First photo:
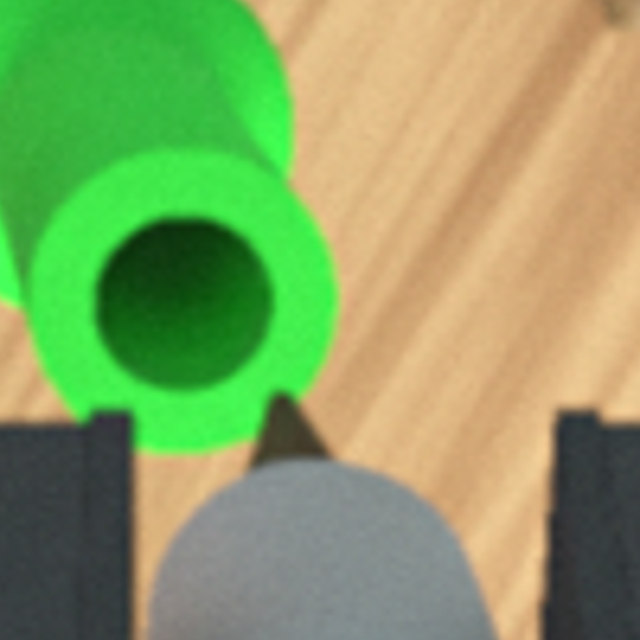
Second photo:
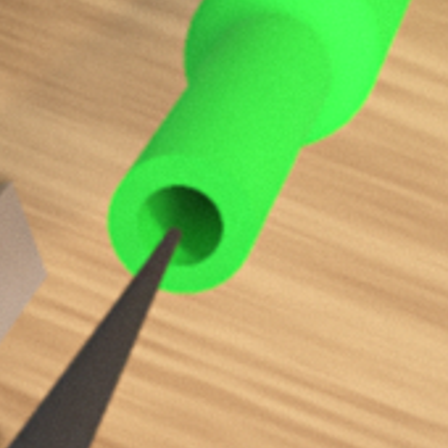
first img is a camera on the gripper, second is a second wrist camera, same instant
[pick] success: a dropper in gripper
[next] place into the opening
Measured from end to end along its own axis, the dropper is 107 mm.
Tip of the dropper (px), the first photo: (281, 404)
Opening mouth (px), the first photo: (183, 303)
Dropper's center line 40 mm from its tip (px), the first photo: (314, 620)
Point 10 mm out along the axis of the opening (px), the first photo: (207, 353)
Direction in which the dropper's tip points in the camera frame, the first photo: [0.00, -0.13, 0.99]
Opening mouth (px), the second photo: (179, 226)
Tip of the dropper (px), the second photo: (174, 233)
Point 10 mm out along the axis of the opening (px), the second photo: (151, 273)
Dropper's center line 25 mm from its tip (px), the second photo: (74, 407)
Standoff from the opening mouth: 9 mm
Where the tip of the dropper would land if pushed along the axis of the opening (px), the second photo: (199, 190)
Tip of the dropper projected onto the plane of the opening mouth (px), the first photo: (254, 355)

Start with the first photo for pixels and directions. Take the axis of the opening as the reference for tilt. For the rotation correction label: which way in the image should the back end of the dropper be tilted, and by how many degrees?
Right, 6°

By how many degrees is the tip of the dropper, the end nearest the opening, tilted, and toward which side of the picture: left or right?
6° to the right

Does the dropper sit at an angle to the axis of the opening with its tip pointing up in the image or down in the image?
Down

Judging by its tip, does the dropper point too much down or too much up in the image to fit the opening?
down

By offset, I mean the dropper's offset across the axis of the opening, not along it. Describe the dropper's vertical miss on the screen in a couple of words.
Too far down
